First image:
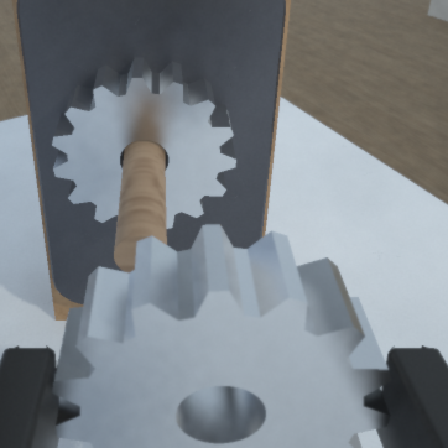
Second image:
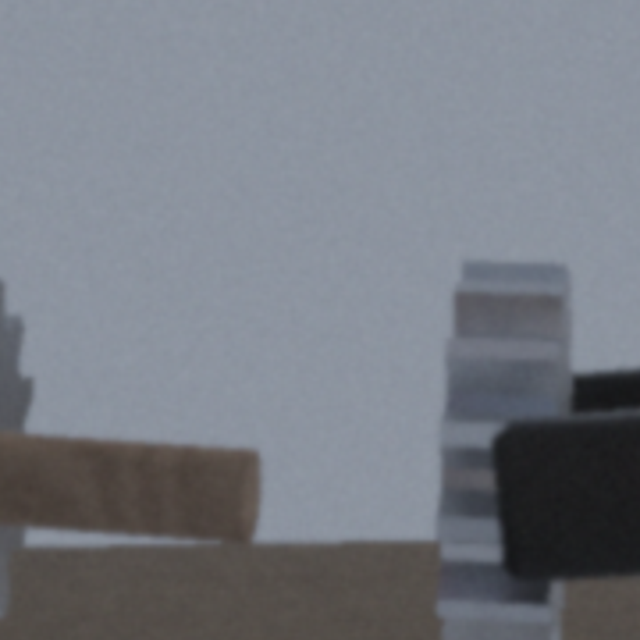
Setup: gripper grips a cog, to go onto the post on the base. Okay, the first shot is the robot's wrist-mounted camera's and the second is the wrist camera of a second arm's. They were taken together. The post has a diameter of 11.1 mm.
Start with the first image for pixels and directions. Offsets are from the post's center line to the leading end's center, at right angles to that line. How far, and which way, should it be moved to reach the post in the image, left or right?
13.1 mm left

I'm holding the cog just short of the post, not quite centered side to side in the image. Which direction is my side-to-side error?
Rightward.

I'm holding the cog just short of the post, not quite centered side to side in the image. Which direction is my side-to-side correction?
Leftward.

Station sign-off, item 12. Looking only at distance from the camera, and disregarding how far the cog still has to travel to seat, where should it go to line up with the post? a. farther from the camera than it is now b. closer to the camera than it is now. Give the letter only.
a
